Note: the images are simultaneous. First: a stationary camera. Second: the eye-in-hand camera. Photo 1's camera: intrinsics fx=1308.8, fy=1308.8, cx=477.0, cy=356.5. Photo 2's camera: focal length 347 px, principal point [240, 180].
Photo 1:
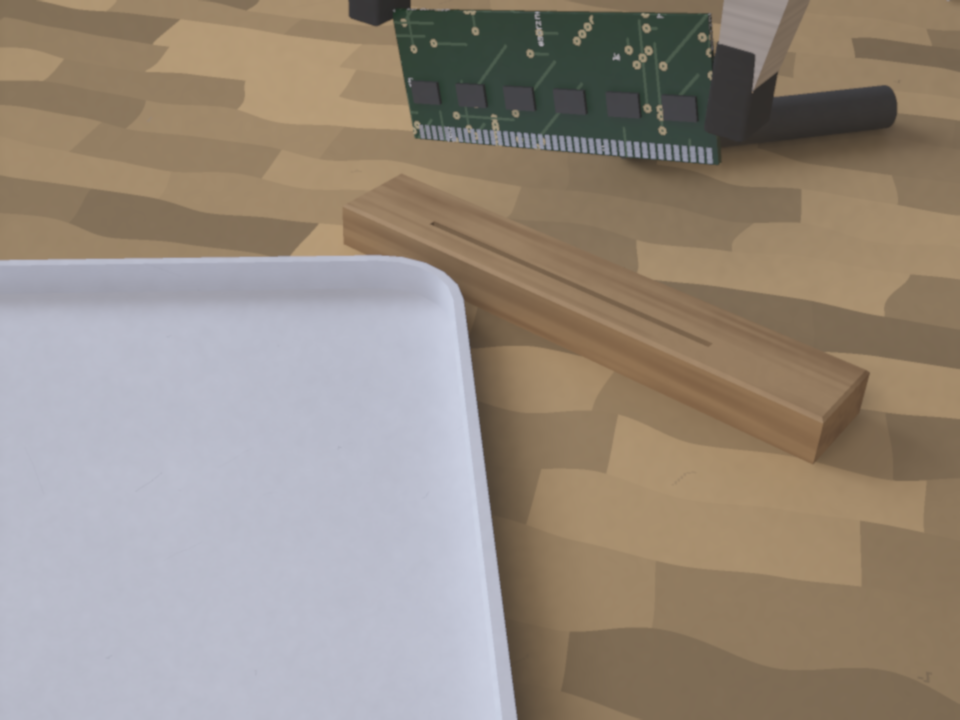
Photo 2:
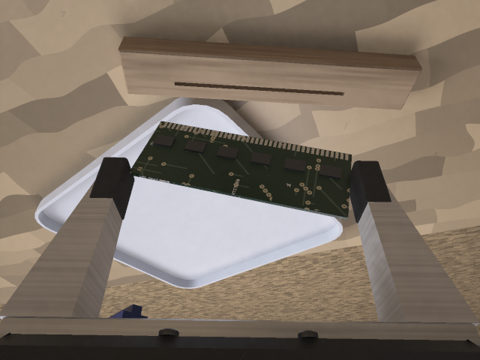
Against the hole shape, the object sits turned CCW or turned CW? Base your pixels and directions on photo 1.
CCW
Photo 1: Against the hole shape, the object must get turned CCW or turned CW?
CW
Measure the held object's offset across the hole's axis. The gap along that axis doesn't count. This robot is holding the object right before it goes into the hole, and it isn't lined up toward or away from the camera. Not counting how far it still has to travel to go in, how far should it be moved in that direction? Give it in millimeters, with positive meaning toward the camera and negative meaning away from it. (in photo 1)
+1.4 mm
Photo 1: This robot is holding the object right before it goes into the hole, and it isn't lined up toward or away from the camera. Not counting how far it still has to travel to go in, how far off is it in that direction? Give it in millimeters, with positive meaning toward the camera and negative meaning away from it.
-1.4 mm
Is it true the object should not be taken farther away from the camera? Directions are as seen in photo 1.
Yes
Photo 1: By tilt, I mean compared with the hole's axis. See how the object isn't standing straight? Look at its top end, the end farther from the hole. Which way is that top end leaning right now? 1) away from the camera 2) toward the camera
1
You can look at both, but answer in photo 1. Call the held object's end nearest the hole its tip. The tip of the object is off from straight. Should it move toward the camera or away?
away
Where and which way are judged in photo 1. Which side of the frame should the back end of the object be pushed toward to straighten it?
Right
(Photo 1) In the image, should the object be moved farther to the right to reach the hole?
Yes
